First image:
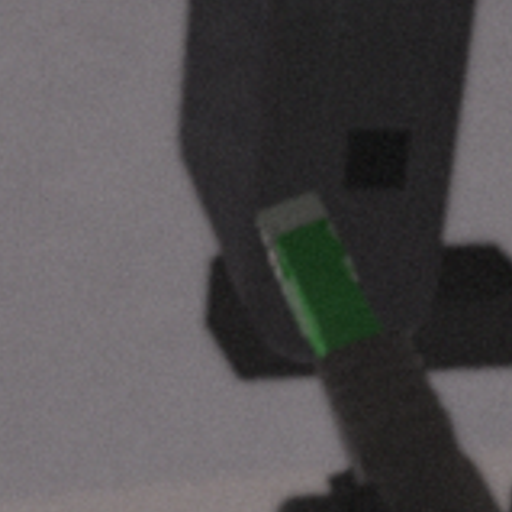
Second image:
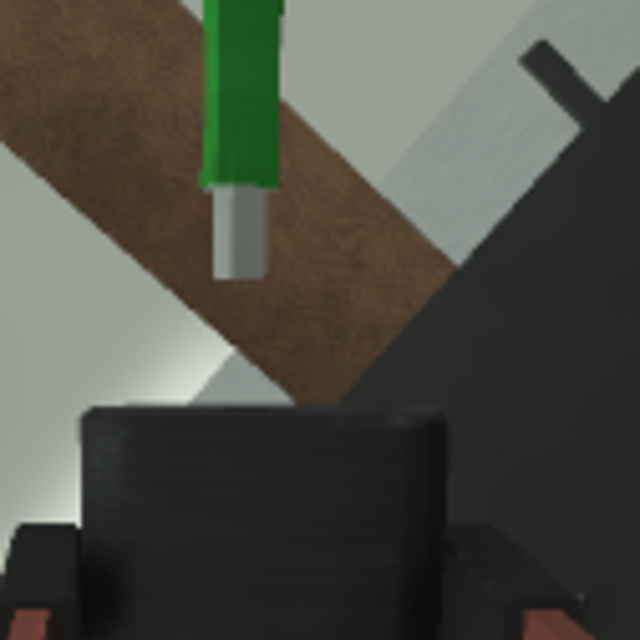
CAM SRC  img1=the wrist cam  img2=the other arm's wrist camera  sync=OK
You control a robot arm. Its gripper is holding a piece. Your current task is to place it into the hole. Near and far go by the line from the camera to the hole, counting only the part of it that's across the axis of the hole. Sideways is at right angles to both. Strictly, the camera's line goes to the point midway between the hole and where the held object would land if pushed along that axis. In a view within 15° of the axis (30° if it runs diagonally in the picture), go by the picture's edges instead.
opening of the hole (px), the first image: [376, 159]
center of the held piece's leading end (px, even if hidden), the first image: [292, 226]
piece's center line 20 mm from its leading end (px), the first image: [350, 347]
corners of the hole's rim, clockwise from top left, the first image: [349, 129], [411, 129], [403, 188], [342, 189]
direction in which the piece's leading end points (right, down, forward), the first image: [0.02, -0.50, 0.87]
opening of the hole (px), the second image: [245, 410]
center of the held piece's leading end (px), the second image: [239, 279]
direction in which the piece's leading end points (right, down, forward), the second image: [0.00, 0.98, 0.17]
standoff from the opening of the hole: 13.4 mm
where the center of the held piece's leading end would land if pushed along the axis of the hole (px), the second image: [236, 404]
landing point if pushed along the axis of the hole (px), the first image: [258, 161]

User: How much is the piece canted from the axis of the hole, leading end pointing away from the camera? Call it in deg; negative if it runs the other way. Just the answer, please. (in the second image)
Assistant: -1

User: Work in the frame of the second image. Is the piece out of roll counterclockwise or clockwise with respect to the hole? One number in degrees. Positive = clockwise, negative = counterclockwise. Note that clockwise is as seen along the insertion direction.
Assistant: -23

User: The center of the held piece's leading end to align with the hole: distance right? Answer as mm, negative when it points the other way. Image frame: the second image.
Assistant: +0.9

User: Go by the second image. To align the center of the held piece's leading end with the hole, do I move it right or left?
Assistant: right

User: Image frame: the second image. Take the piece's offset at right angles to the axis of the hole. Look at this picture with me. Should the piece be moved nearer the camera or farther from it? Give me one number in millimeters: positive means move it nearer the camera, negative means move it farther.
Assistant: +8.7 mm

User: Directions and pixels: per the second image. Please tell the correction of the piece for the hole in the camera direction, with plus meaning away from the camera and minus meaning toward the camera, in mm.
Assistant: -8.7 mm
